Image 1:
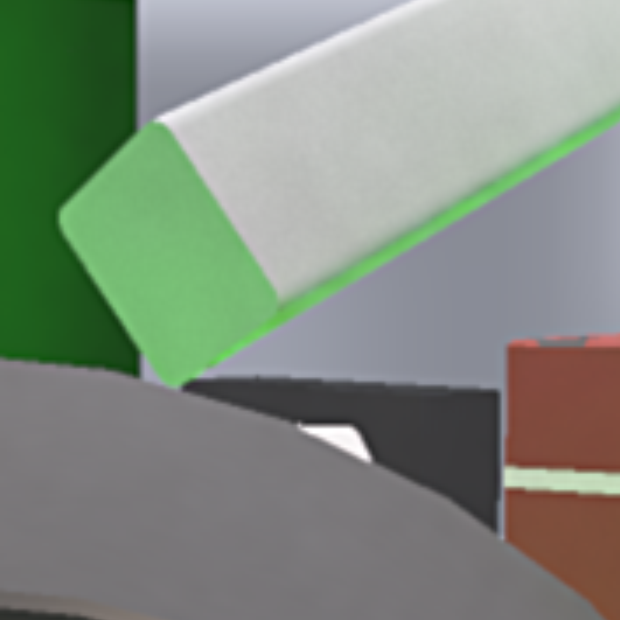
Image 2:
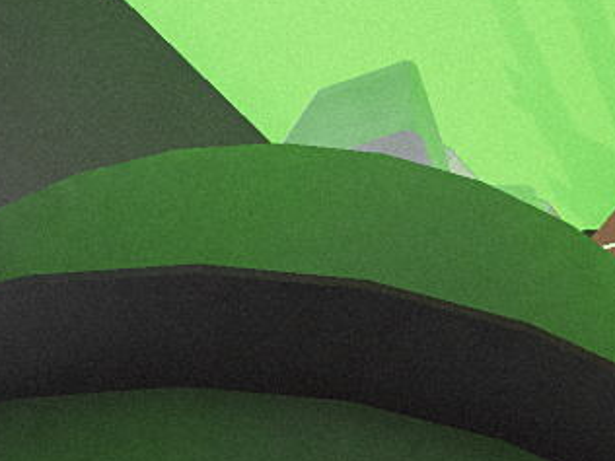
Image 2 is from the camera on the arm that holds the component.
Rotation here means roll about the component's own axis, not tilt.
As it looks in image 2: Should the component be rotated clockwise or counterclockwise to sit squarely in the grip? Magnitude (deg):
Clockwise, 20 degrees
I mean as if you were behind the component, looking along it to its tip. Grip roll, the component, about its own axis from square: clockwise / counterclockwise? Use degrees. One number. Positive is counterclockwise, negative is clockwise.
20
